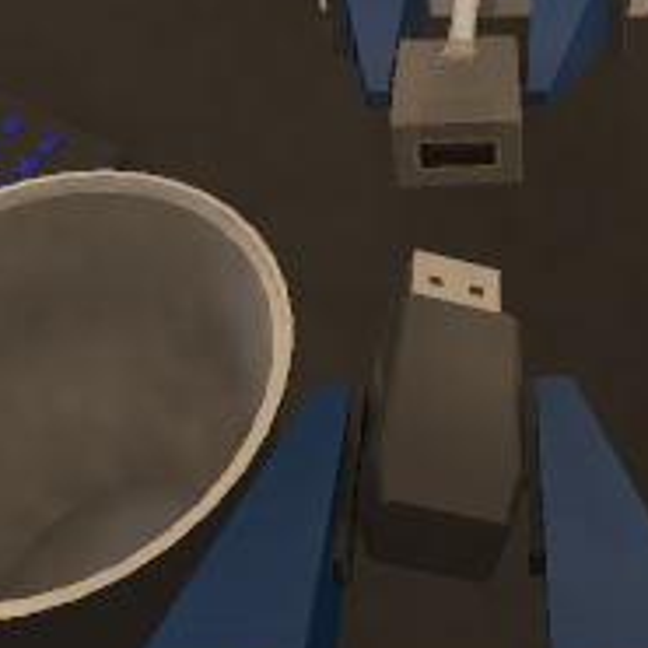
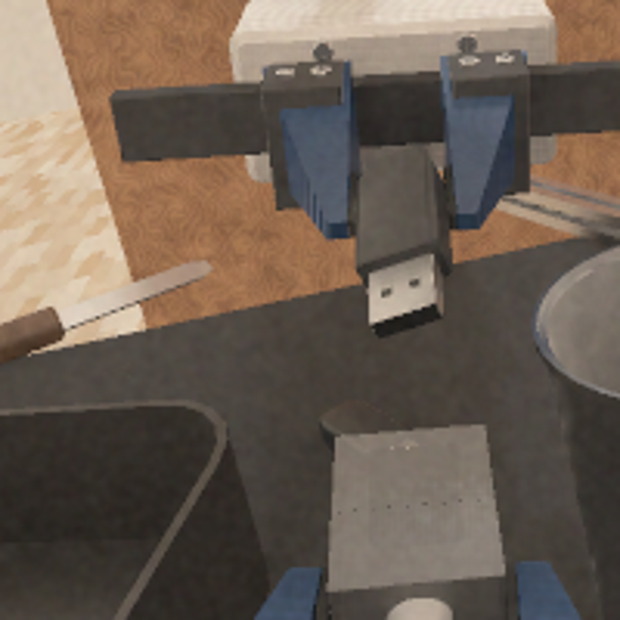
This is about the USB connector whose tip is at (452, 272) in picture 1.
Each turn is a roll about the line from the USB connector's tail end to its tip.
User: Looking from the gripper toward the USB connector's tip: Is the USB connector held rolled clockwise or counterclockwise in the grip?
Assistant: clockwise
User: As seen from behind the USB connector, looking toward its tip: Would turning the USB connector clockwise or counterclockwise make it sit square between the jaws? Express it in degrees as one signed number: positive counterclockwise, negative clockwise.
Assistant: 19
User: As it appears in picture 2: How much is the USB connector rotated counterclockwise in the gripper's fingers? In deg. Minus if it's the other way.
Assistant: 19
